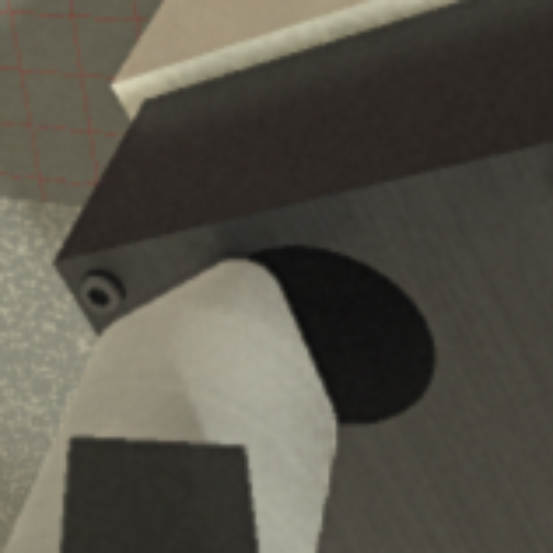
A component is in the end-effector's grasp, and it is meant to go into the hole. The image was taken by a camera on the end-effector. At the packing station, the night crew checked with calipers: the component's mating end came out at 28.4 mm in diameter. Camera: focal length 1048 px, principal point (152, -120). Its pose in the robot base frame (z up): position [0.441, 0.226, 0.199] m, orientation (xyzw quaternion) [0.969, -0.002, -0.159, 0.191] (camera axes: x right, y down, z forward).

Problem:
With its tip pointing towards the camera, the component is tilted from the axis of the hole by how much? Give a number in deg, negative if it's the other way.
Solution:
4

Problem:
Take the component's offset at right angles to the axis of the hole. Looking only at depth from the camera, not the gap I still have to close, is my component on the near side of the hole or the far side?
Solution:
It's on the near side.

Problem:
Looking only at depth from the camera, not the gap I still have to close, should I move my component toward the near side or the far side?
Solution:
Toward the far side.

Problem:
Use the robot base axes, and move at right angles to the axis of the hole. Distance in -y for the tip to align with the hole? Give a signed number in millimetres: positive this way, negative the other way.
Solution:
8

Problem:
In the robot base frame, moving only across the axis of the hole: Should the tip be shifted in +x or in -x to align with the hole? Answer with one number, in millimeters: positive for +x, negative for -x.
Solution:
9

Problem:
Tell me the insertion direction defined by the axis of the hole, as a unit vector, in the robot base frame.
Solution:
[0.00, 0.00, -1.00]

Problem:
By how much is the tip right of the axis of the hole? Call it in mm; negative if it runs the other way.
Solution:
-10

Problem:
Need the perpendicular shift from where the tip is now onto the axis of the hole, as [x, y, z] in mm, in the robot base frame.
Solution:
[8.8, -7.8, 0.0]

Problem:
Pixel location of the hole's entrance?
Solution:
(318, 338)

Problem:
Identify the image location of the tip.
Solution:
(245, 286)

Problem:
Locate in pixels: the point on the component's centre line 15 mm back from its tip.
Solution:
(214, 387)

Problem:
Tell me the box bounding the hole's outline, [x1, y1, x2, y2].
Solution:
[208, 246, 435, 425]

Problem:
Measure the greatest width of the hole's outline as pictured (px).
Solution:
237 px

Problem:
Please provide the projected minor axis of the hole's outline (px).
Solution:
167 px

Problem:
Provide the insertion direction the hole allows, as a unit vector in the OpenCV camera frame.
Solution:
[0.31, -0.37, 0.88]

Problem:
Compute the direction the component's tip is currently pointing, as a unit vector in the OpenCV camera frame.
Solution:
[0.31, -0.43, 0.84]

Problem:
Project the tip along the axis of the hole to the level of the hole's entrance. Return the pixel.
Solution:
(248, 277)
